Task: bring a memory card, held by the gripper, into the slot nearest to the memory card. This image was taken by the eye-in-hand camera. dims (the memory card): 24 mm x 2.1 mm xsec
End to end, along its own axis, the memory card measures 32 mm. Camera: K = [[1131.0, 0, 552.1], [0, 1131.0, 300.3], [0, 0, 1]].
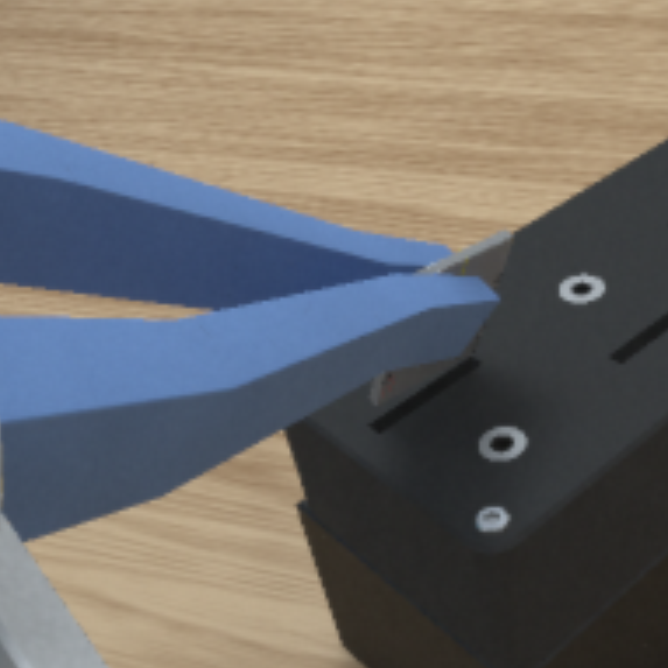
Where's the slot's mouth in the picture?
(426, 393)

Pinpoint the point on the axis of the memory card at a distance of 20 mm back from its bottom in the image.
(444, 304)

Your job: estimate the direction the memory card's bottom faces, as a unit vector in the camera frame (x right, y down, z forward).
[-0.26, 0.66, 0.71]

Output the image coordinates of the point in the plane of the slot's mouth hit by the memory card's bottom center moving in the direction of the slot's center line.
(428, 395)

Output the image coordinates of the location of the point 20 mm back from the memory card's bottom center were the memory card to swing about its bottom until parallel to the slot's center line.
(405, 288)

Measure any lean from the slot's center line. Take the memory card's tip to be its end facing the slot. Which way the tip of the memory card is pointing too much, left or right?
It points too much to the left.

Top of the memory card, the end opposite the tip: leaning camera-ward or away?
Camera-ward

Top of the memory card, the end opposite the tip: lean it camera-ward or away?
Away
